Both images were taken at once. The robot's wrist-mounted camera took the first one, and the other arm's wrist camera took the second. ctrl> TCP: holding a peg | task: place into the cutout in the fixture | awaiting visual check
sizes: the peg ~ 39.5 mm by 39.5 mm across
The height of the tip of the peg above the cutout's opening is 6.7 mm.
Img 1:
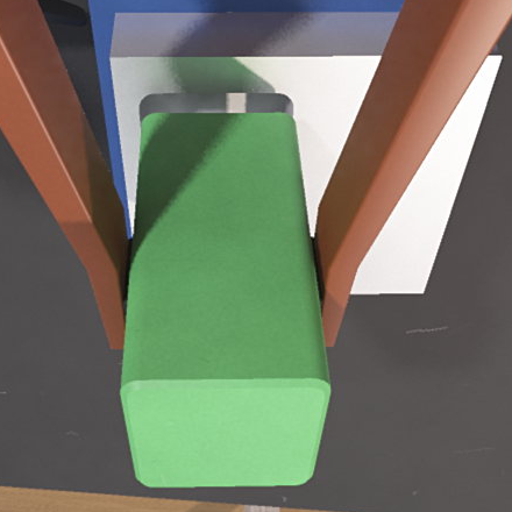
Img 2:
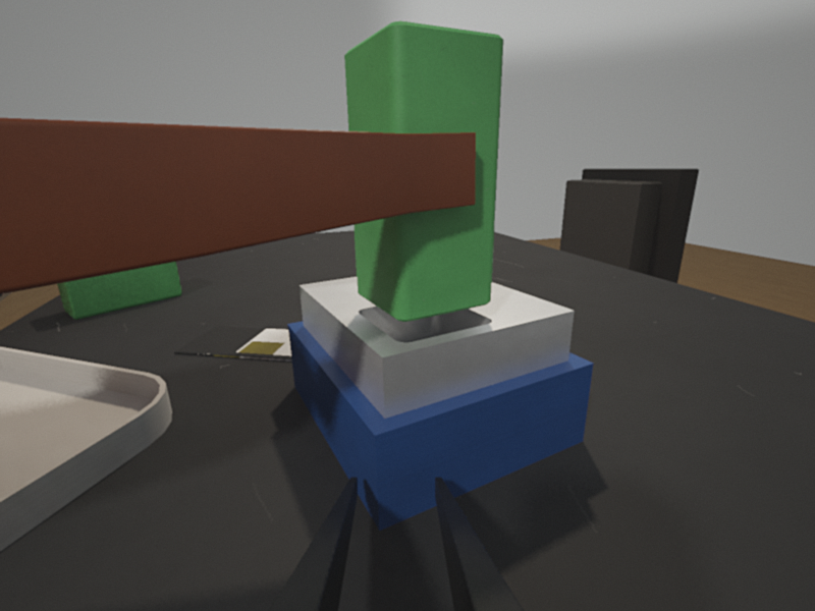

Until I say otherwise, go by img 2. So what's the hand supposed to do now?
It's lined up and straight, so slide it straight in.

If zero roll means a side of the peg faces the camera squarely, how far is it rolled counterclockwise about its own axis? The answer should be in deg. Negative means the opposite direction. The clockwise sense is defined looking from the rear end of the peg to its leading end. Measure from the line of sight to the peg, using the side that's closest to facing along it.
31
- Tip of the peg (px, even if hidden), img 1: [218, 175]
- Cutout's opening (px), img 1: [216, 160]
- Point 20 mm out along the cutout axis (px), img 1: [218, 208]
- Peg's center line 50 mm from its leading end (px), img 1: [222, 311]
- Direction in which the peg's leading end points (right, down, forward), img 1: [-0.02, -0.82, 0.58]
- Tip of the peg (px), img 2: [421, 299]
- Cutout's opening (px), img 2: [422, 315]
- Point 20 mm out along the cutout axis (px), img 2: [422, 265]
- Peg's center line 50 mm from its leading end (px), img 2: [420, 162]
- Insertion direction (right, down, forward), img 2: [0.03, 0.95, 0.31]
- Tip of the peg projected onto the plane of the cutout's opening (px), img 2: [421, 315]
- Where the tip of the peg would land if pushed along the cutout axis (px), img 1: [218, 160]
